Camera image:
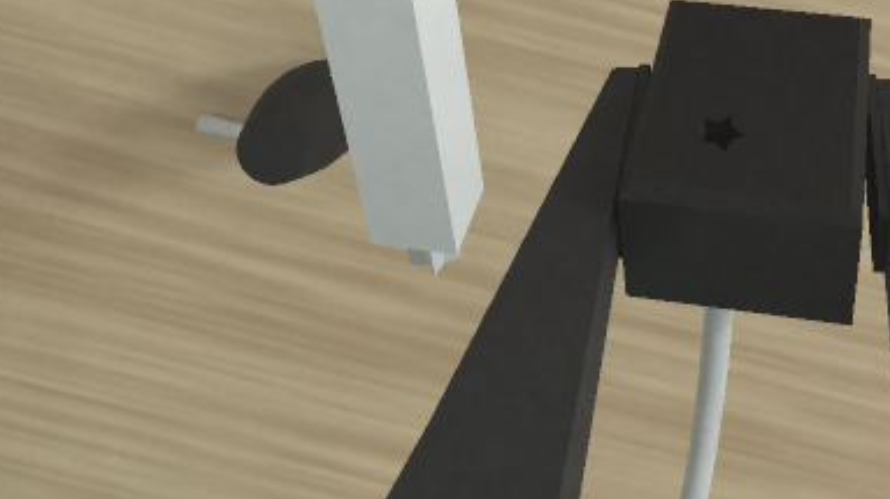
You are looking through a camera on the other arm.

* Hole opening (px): [720, 132]
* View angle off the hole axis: 41 degrees
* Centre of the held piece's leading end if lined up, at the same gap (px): [720, 121]
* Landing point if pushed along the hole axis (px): [439, 265]

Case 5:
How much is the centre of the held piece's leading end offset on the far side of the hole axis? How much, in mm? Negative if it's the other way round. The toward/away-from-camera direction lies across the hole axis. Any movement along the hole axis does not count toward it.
-9.6

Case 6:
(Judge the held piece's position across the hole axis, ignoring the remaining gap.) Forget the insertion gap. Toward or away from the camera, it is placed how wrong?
Too much toward the camera

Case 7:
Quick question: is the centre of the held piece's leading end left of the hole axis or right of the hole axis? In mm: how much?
25.9 mm left

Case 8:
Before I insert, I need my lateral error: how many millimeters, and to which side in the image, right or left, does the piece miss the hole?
25.9 mm, left

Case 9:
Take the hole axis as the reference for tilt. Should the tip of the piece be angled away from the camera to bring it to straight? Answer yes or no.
yes

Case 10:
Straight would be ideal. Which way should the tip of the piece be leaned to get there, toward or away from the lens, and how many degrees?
Away from the lens, 2°

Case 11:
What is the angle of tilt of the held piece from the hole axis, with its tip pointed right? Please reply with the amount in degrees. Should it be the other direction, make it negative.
-1
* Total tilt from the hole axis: 2 degrees
